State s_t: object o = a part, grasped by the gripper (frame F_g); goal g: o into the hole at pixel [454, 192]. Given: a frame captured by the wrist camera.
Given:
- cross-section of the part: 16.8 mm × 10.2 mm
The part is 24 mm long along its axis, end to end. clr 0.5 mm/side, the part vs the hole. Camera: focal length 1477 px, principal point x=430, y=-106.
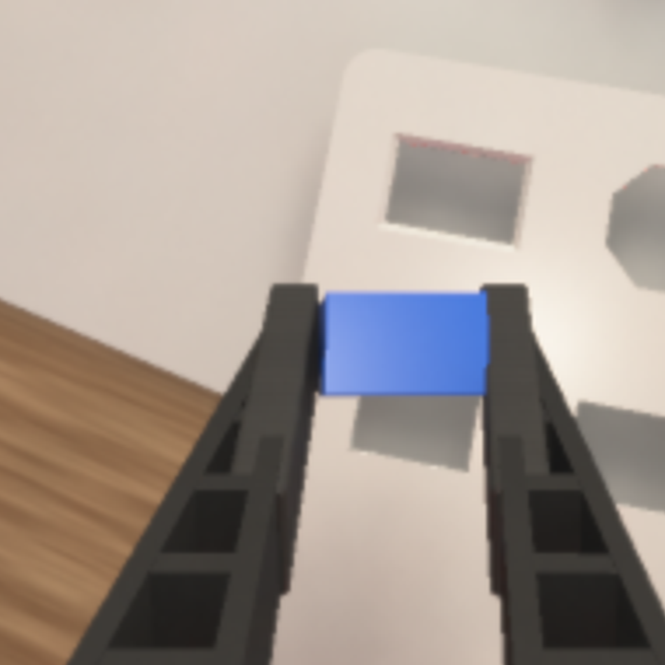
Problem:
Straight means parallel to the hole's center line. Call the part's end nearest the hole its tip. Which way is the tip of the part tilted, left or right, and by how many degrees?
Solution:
Left, 10 degrees
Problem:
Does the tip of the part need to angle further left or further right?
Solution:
Further right
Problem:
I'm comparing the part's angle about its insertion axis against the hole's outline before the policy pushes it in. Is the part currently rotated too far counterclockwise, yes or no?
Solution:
Yes.
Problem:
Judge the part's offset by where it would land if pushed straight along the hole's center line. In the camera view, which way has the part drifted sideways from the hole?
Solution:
To the left
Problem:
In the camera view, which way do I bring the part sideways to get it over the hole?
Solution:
To the right
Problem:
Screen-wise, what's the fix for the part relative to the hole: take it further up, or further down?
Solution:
Take it further up on the screen.
